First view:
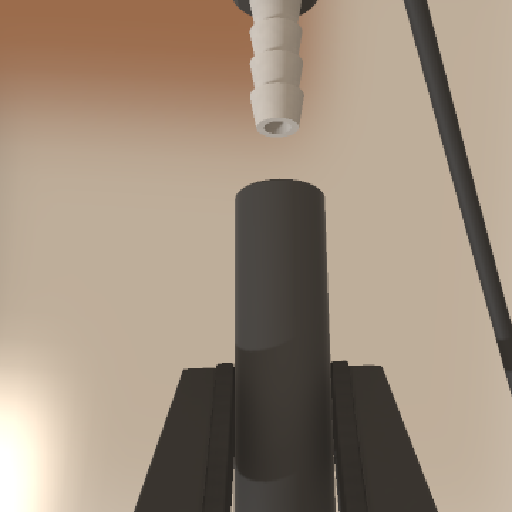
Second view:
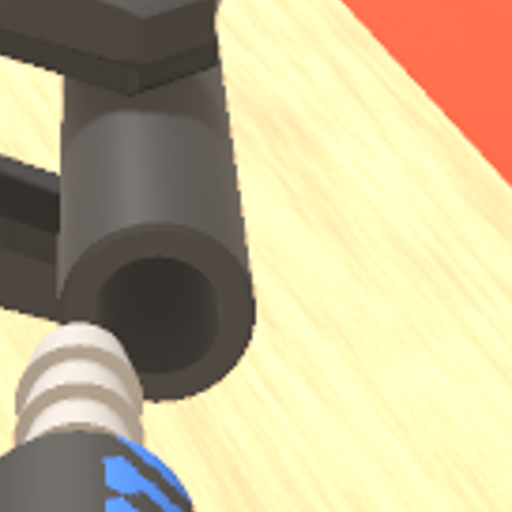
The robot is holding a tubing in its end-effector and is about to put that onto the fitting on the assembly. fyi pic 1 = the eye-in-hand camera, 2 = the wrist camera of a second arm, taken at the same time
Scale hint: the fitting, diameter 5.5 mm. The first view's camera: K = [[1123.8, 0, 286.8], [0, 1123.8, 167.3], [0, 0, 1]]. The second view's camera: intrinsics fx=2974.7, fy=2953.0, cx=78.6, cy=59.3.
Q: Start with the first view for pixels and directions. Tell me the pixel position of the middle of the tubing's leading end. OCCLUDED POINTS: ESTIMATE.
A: [279, 196]

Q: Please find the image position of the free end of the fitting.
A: [277, 127]

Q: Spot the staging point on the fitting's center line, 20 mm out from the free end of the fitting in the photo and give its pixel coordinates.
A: [280, 319]

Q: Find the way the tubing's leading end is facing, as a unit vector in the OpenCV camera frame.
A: [-0.02, -0.90, 0.43]

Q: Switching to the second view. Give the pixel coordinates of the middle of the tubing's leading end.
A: [157, 316]

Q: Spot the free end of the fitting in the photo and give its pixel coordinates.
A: [79, 368]

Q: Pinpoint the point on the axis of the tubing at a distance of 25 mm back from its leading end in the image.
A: [145, 129]

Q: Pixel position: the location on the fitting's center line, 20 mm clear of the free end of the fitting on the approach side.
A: [79, 201]

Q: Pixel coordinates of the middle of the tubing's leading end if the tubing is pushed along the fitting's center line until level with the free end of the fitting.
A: [160, 370]

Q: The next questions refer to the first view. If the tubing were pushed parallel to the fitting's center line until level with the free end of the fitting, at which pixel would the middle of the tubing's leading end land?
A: [278, 143]

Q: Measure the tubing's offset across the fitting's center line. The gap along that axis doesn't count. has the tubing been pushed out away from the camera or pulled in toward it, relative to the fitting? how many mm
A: pushed out away from the camera, 3.6 mm

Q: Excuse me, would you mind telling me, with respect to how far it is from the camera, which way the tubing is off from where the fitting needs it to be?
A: Too far from the camera
